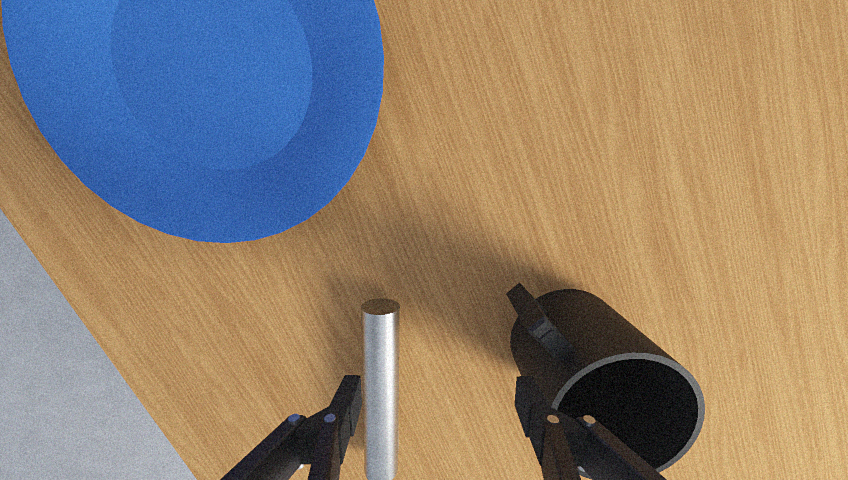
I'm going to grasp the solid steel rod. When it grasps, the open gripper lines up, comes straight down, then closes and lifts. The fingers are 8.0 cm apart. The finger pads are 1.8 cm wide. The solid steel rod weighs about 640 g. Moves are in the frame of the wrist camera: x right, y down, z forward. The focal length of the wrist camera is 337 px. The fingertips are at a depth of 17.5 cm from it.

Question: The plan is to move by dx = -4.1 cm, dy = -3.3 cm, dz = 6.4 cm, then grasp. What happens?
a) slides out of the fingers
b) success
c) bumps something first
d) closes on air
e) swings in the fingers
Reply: e

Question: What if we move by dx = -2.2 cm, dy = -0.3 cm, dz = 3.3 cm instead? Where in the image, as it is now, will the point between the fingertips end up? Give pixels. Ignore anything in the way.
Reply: (399, 361)
